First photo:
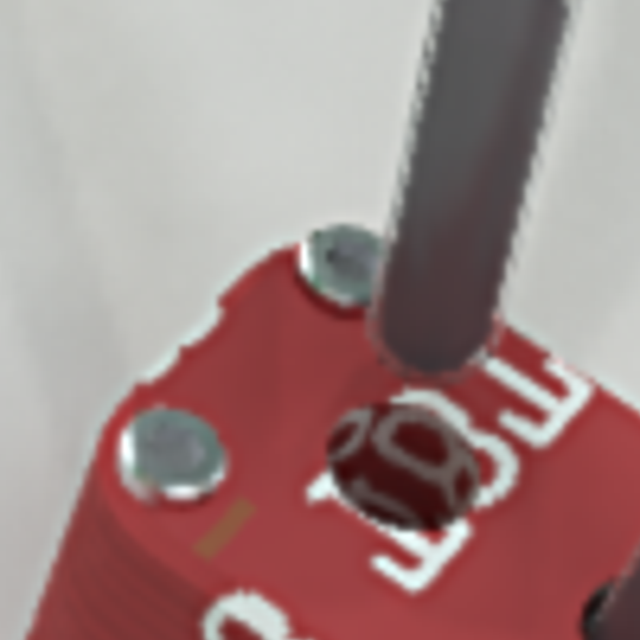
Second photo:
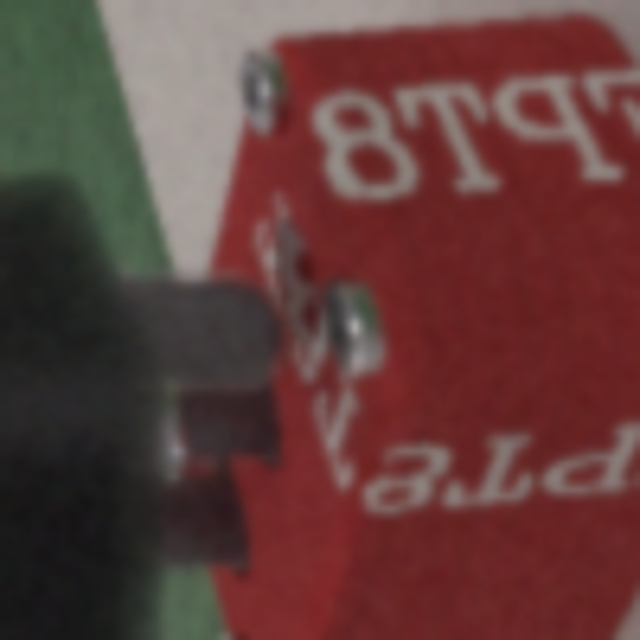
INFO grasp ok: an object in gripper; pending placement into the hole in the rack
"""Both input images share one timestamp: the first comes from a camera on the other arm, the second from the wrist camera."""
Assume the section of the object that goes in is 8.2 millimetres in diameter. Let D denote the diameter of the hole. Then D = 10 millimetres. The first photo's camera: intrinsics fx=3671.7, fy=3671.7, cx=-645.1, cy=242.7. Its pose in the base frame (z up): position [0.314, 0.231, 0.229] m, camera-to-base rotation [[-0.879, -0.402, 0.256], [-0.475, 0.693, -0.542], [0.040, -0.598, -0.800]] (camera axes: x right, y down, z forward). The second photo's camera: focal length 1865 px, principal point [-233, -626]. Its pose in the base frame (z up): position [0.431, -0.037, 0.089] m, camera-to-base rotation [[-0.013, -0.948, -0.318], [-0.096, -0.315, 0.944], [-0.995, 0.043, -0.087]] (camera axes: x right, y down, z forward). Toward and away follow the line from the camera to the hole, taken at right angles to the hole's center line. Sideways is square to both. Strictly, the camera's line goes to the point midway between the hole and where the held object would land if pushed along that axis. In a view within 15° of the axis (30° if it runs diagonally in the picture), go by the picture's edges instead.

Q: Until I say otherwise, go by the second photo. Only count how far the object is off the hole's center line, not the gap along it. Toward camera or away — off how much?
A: 5 mm toward the camera.
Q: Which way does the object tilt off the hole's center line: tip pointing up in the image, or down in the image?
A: down
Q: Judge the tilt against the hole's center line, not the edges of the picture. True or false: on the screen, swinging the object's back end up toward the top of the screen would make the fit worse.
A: True
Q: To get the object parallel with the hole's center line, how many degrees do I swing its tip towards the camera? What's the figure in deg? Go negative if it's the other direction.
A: 6
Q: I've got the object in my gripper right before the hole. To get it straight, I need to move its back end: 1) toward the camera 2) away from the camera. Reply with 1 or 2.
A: 2
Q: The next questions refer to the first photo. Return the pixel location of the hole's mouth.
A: [403, 466]
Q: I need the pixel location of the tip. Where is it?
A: [425, 362]
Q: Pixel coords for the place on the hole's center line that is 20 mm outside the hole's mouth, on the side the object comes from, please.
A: [493, 282]
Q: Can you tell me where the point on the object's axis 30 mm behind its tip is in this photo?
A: [498, 42]
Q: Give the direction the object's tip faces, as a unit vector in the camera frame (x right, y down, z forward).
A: [0.08, 0.65, 0.76]
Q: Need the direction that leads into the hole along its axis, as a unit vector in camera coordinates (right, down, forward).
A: [-0.04, 0.60, 0.80]
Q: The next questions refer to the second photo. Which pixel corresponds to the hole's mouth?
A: [296, 283]
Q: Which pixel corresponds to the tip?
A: [287, 330]
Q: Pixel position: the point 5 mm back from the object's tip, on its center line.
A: [227, 329]
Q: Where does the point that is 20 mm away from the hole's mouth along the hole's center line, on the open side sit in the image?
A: [61, 304]
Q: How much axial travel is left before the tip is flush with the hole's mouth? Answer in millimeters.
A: 3 mm
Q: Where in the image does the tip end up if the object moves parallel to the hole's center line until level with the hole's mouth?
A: [324, 327]
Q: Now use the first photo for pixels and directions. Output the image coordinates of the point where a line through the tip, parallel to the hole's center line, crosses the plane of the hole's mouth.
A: [412, 389]
